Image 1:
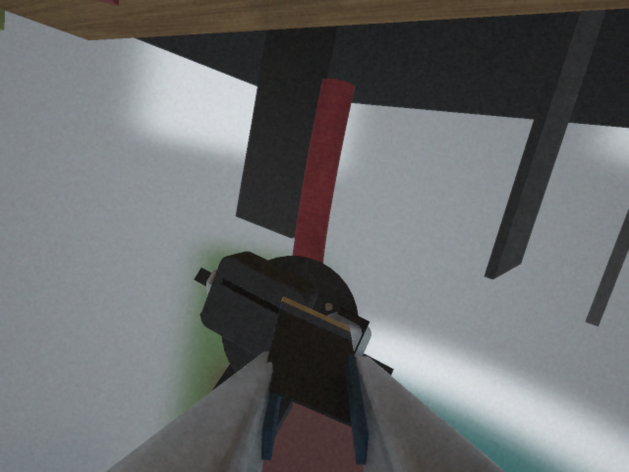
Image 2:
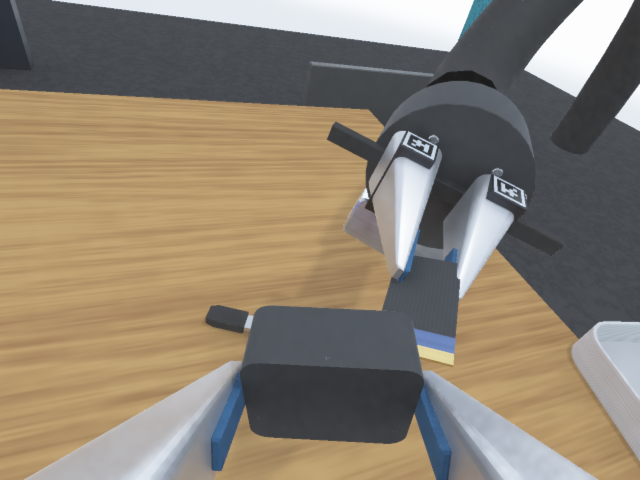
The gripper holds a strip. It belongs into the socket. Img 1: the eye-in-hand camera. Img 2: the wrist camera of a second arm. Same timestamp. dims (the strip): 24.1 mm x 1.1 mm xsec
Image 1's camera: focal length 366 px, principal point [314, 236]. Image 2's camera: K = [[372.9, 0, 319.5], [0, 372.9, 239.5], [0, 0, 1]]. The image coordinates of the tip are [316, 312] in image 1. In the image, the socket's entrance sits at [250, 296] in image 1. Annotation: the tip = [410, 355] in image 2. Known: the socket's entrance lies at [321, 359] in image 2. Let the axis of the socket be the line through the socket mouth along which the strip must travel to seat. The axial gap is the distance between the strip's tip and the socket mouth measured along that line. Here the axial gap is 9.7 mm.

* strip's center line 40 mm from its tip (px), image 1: [314, 388]
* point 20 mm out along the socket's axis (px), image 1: [222, 310]
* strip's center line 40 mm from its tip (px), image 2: [427, 269]
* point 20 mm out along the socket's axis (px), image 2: [324, 303]
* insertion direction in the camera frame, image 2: [-0.04, 0.61, -0.79]
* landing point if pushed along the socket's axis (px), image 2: [416, 385]
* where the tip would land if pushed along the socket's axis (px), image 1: [323, 305]
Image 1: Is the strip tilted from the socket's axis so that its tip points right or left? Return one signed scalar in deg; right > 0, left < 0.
-15
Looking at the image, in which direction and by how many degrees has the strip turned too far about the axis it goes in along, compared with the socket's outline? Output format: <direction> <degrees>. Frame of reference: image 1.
clockwise 4
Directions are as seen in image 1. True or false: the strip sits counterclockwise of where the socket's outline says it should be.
False.
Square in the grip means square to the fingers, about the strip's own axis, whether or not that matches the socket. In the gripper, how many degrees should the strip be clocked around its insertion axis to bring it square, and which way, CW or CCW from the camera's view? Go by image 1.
23° CCW
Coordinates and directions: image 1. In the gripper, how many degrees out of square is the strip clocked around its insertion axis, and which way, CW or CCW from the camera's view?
23° CW
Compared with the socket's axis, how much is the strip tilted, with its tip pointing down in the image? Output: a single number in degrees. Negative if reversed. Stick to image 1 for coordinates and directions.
-8
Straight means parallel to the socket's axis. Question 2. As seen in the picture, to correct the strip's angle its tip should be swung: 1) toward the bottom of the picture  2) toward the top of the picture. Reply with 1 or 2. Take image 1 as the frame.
1
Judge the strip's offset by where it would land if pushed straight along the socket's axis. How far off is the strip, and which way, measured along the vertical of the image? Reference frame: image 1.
1.4 mm toward the bottom
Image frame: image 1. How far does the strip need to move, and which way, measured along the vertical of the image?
1.4 mm toward the top
